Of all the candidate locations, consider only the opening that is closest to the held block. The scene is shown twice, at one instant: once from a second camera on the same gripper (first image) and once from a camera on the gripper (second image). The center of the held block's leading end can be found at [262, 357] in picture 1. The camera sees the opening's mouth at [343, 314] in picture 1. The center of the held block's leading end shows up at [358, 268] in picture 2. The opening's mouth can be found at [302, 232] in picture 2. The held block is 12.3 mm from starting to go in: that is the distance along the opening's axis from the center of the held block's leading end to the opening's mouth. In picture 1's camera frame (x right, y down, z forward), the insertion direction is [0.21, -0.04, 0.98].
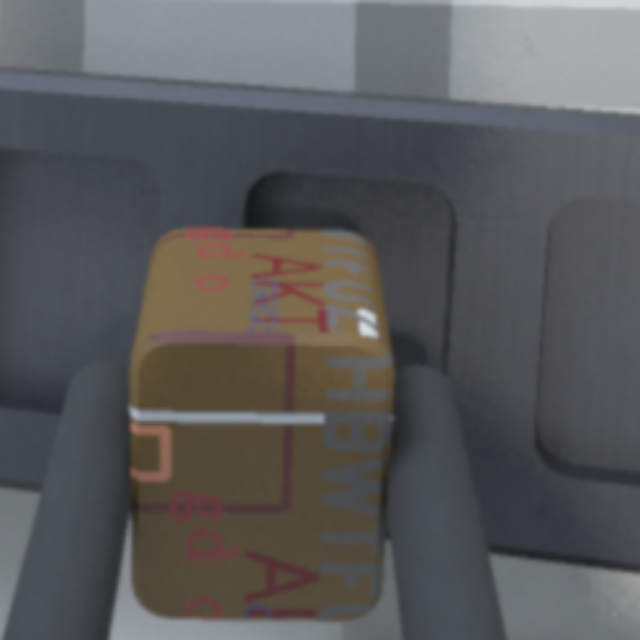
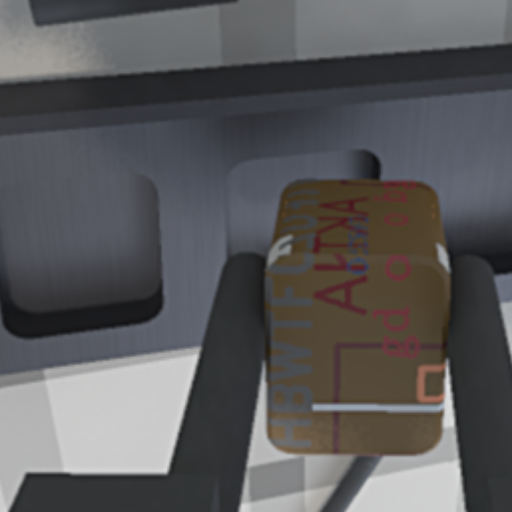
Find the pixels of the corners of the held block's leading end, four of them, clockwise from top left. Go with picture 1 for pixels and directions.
[159, 231], [371, 235], [360, 476], [159, 474]
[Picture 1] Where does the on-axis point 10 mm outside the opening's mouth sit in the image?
[324, 333]
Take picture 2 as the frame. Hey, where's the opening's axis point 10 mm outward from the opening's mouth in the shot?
[315, 276]
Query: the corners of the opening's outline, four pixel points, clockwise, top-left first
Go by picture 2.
[224, 162], [383, 146], [371, 293], [227, 312]
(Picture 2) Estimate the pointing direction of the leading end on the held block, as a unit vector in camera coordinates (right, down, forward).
[-0.02, -0.30, 0.95]
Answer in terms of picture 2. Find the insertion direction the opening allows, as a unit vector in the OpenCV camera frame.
[-0.25, -0.52, 0.82]
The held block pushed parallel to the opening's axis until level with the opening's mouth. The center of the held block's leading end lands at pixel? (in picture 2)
[340, 214]
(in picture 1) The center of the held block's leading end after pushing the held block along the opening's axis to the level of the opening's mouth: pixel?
[290, 332]
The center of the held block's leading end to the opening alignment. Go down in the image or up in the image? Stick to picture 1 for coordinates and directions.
up
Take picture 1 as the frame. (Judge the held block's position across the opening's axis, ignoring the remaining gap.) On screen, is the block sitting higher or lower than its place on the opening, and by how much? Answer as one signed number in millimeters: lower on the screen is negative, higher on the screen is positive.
-2 mm
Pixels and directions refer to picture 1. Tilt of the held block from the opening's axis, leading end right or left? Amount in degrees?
13 deg left
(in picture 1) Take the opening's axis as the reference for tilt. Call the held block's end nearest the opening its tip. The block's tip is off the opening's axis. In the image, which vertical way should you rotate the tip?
Down
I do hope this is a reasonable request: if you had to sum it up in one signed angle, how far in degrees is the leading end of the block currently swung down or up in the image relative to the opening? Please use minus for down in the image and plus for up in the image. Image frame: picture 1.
+15°
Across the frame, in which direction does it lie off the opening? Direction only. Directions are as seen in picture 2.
right
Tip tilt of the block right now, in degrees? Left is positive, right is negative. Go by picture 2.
-10°
